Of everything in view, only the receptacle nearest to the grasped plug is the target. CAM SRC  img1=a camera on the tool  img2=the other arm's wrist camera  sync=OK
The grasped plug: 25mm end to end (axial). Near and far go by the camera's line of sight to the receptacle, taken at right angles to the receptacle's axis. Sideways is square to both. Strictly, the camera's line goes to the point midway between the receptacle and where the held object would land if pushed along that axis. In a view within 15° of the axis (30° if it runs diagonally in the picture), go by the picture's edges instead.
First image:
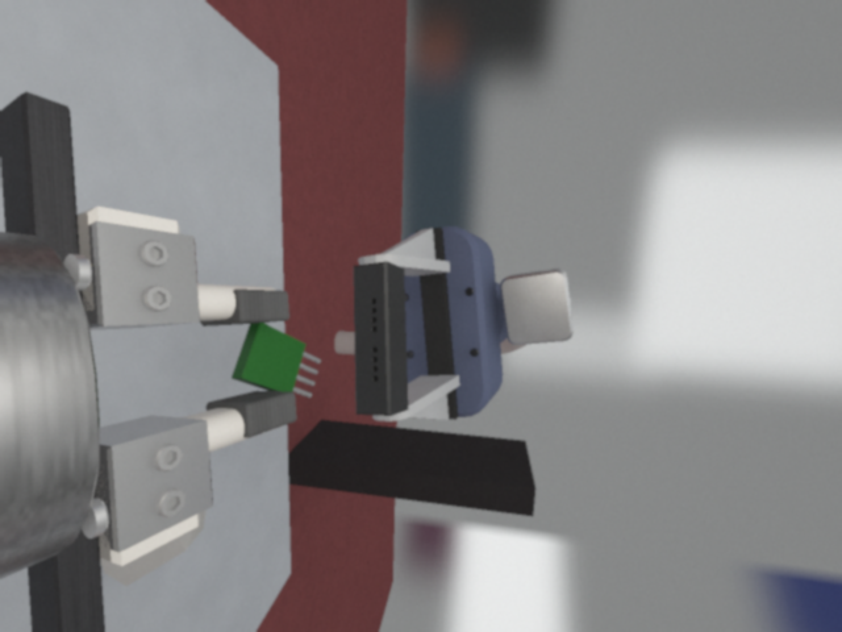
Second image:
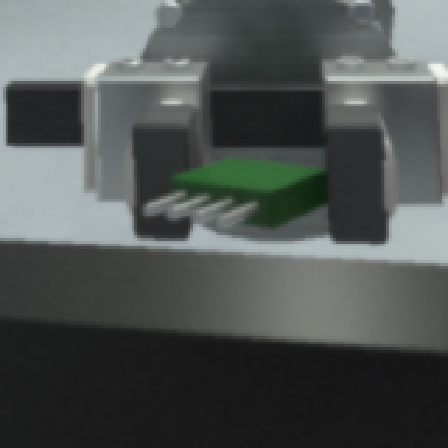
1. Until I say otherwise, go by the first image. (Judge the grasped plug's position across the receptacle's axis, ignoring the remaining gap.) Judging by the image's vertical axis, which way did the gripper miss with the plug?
Down

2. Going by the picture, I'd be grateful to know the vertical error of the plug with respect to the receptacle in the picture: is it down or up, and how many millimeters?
Down, 2.6 mm

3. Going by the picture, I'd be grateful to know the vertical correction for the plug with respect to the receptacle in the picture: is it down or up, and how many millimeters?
Up, 2.6 mm

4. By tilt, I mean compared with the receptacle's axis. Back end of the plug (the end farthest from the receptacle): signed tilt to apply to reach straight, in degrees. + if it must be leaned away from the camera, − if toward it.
-7°

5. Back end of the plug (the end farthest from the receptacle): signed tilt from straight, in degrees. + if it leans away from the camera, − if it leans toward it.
7°

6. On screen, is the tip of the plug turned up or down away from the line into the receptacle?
down

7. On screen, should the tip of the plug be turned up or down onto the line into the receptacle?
up

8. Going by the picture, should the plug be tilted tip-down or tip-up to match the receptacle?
tip-up

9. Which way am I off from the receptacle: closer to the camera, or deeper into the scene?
Deeper into the scene.
